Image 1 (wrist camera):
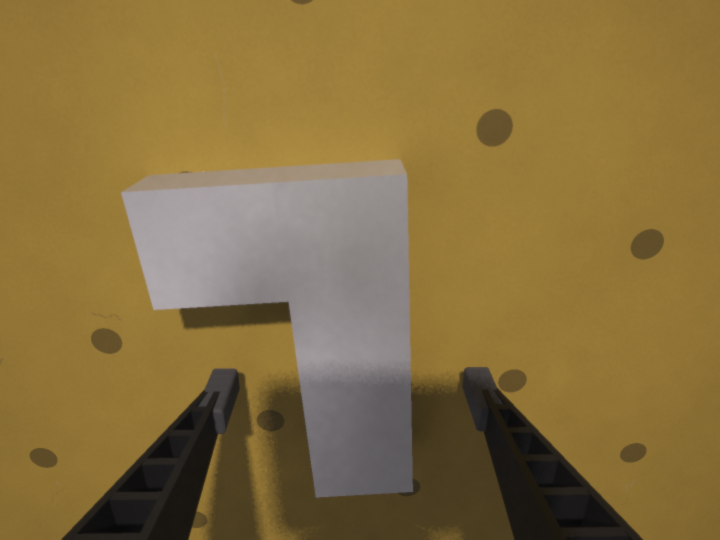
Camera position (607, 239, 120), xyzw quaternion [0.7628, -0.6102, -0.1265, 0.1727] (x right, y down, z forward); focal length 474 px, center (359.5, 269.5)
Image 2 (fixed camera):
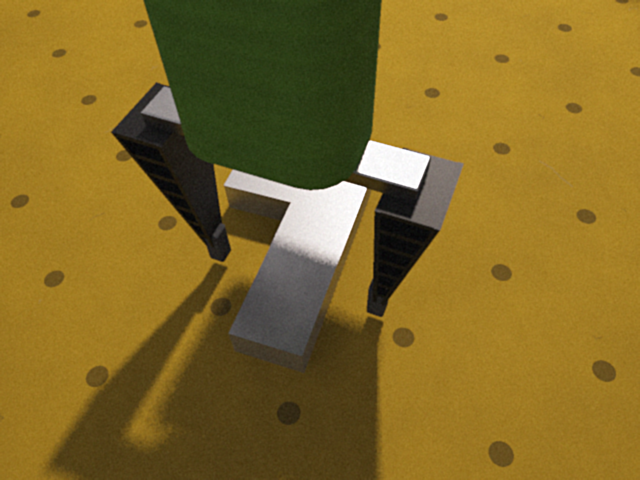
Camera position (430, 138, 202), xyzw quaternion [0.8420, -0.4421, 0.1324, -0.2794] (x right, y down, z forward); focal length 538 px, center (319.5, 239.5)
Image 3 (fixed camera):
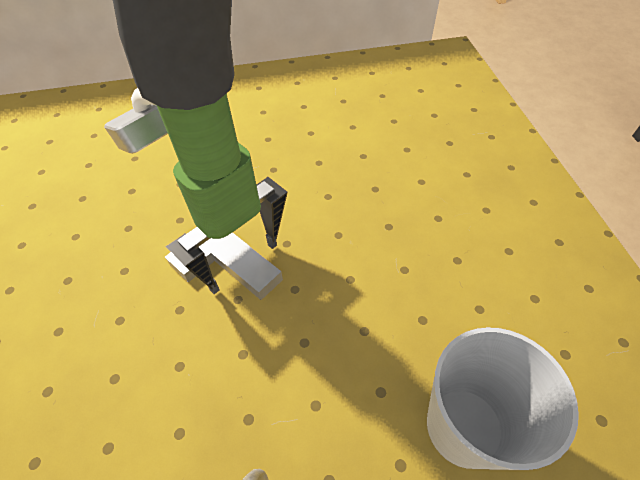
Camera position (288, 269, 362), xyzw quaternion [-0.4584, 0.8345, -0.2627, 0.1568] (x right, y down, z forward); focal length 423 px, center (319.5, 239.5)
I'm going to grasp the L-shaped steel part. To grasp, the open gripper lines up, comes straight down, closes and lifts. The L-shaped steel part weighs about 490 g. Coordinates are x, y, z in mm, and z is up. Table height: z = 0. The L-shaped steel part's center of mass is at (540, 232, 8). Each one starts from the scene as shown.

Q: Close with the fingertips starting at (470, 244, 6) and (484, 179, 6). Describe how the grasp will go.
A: The fingers miss it, and close on air.

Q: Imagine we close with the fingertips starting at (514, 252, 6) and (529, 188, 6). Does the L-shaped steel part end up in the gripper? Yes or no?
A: Yes

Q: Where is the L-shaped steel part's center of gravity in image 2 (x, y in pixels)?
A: (298, 234)

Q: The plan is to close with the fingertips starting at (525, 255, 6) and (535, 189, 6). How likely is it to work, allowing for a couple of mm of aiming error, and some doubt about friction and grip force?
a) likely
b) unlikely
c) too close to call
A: a
